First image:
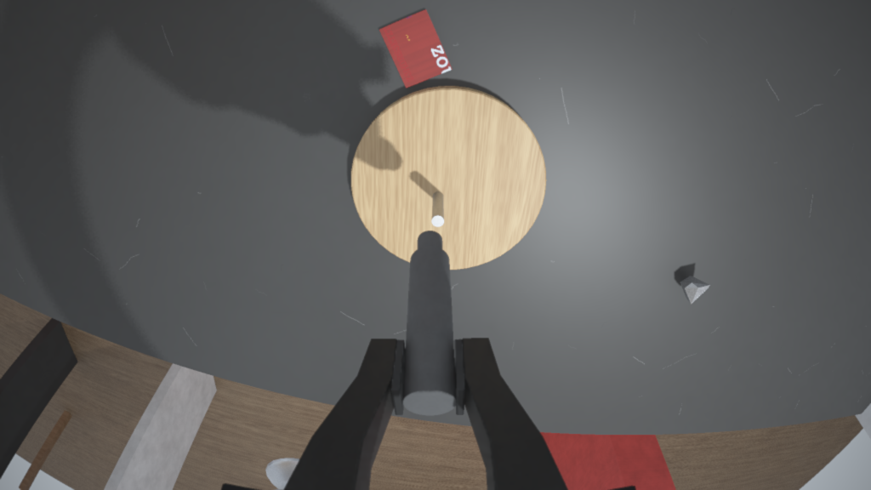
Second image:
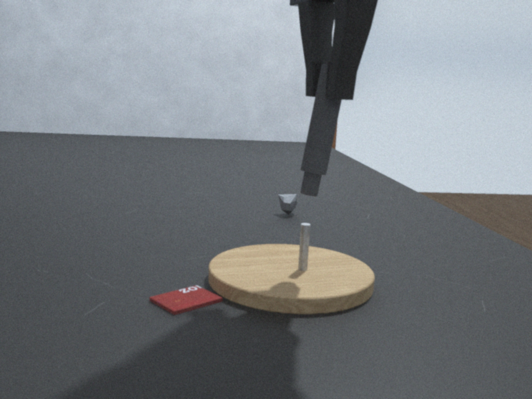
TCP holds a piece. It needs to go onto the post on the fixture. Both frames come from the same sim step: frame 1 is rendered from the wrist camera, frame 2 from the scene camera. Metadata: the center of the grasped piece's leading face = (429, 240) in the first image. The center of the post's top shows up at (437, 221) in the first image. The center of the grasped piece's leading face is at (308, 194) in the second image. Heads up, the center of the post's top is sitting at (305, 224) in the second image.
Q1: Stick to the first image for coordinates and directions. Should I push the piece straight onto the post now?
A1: Not yet. Swing the piece's back end 9° toward the viewer, pivoting on its leading end. Move the piece 3.1 mm to the right and 0.7 mm away from the viewer. Then guide it straight on.
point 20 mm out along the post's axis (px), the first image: (437, 243)
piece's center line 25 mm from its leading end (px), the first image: (429, 282)
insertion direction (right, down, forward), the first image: [0.01, -0.50, 0.86]
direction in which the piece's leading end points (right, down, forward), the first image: [-0.01, -0.63, 0.77]
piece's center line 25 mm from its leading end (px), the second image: (317, 152)
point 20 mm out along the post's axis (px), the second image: (307, 191)
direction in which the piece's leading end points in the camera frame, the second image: [-0.19, 0.97, 0.13]
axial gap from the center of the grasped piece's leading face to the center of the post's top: 18.7 mm
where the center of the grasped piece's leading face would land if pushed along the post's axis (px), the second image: (306, 225)
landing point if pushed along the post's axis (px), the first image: (430, 219)

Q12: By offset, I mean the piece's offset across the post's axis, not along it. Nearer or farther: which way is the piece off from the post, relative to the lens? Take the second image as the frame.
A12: Nearer

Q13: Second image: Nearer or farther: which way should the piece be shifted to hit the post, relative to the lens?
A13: Farther
